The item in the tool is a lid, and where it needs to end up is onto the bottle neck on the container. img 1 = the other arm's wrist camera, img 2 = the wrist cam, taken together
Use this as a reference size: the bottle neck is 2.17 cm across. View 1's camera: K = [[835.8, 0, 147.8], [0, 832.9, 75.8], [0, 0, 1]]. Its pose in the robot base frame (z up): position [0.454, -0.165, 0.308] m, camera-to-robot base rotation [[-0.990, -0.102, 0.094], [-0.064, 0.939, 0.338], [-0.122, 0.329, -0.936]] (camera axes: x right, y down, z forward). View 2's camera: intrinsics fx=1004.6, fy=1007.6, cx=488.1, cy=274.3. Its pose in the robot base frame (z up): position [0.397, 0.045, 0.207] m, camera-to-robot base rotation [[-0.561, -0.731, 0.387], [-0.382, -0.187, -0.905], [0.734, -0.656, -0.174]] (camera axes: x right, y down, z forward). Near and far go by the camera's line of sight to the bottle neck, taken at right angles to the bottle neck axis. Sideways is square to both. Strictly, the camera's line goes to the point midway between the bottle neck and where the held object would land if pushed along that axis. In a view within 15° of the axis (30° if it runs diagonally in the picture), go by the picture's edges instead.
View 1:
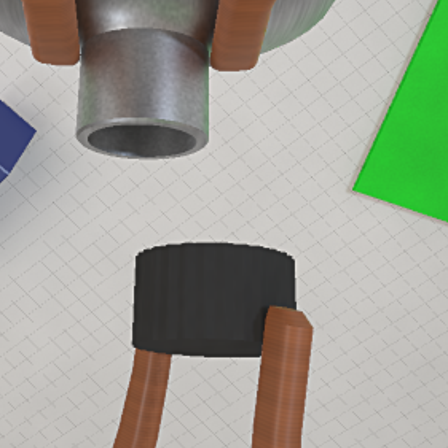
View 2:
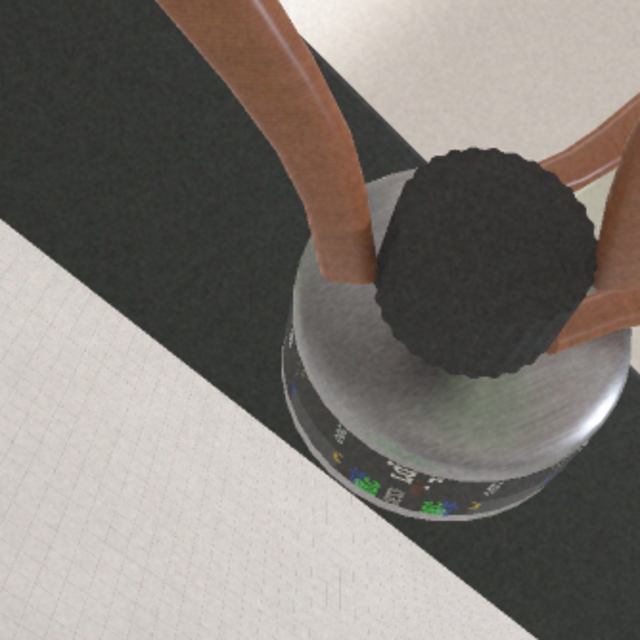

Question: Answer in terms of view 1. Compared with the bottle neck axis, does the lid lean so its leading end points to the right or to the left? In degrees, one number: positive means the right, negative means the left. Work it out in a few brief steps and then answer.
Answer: Leading end at [214, 259]
10 mm back along its center line: [214, 317]
If it were straight, that would be at [214, 317]
The difference has a component of 0.3 px to the left
At about 5.78 px/mm, that's 0.3 / 5.78 = 0.1 mm
Its back end leans asin(0.1 / 10) = 1° that way, so its leading end points to the right
Answer: 1

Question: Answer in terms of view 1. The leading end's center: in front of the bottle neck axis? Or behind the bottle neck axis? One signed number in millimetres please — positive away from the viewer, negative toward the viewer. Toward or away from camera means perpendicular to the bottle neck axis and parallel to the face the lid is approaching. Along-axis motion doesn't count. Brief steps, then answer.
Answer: View 1: leading end at [214, 259], bottle neck at [142, 141]
View 2: leading end at [469, 290], bottle neck at [508, 231]
Let g be the gap along the axis, d the offset away from view 1's camera, and s the offset to the right in view 1
s ≈ 12.7 mm
In view 1 it looks 20.6 mm out along the axis: 0.95 g + 0.3 d - 0.01 s = 20.6
In view 2 it looks -10.1 mm out along the axis: 0.6 g - 0.66 d - 0.46 s = -10.1
Solving: g = 15.4 mm, d = 20.4 mm
Answer: 20.4

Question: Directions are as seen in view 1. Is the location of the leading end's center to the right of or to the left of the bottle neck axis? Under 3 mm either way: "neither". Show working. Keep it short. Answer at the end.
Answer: Leading end at [214, 259], bottle neck at [142, 141]
Gap along the axis ≈ 15.4 mm
Pushed straight on, it lands at [214, 175]
Its miss has a component of 72.9 px to the right
Scale that way ≈ 5.76 px/mm
Offset = 72.9 / 5.76 = 12.7 mm
Answer: Right

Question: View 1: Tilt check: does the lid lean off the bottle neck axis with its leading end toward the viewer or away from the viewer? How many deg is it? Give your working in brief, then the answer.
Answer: If it were straight, the lid would be seen about 81° from end-on
It's seen about 78° from end-on
Its back end leans 81 - 78 = 3° toward the viewer, so its leading end points away from the viewer
Answer: 3° away
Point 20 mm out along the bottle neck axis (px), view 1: [137, 265]
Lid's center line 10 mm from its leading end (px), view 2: [488, 253]
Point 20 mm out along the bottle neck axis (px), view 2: [543, 161]
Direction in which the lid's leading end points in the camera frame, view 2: [-0.28, 0.52, 0.81]
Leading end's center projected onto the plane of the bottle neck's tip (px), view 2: [446, 338]
